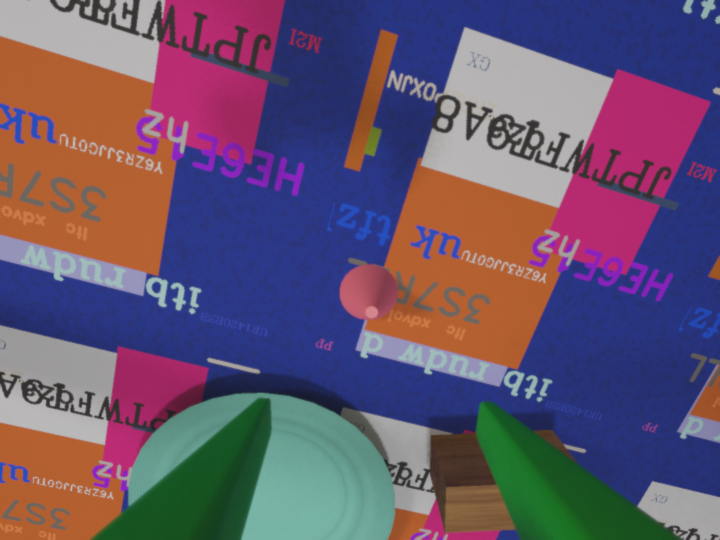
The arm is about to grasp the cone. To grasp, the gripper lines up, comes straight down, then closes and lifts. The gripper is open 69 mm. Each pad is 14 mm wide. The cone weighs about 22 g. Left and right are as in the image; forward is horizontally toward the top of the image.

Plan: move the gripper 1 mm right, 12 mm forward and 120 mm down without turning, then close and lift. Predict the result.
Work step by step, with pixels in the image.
Open fingertips: [311, 278] and [418, 280]
Their height above the table: 35 mm
Way in: clear.
Between the pads: nothing. They close 8 mm to the side of it.
Answer: The fingers miss it, and close on air.
